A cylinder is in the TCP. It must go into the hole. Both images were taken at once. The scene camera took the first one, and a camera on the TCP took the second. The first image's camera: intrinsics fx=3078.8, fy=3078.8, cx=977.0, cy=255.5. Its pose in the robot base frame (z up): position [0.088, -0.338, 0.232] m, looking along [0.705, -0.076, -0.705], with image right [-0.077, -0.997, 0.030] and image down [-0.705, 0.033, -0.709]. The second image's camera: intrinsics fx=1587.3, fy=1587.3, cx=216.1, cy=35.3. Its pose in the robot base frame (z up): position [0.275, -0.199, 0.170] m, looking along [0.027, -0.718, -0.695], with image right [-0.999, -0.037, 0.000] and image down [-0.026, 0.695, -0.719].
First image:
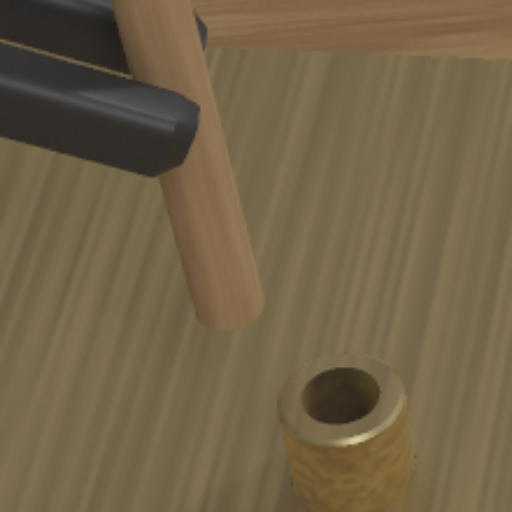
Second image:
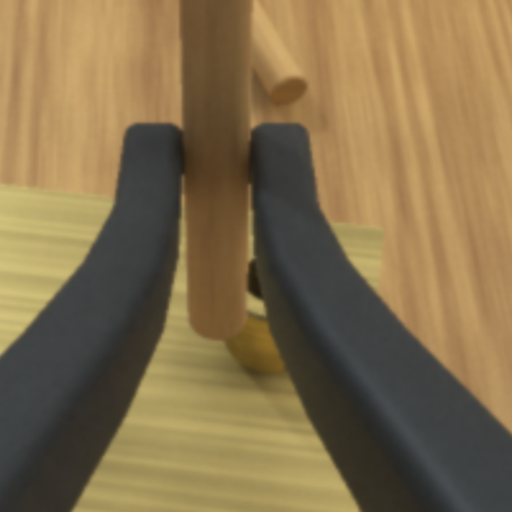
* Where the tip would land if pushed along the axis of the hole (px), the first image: (238, 351)

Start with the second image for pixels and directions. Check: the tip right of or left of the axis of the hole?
Left

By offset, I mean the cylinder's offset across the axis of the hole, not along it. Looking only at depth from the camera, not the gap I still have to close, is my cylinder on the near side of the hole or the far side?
It's on the near side.

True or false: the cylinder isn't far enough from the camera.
True
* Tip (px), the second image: (217, 317)
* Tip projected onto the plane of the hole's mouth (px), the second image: (217, 348)
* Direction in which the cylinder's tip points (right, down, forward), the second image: [0.00, 0.69, 0.72]

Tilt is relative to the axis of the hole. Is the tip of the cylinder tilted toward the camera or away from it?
away

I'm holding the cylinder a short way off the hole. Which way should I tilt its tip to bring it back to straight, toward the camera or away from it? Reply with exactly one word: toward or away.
toward
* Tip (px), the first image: (230, 308)
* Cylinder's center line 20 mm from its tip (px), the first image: (186, 139)
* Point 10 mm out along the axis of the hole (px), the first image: (326, 315)
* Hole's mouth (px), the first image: (340, 395)
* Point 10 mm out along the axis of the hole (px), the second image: (276, 217)
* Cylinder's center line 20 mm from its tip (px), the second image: (216, 193)
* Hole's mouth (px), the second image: (274, 277)
